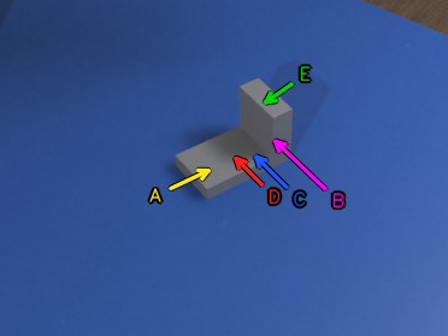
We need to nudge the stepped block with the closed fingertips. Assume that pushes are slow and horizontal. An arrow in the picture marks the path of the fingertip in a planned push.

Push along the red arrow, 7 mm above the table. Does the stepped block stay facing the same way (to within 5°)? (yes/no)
no
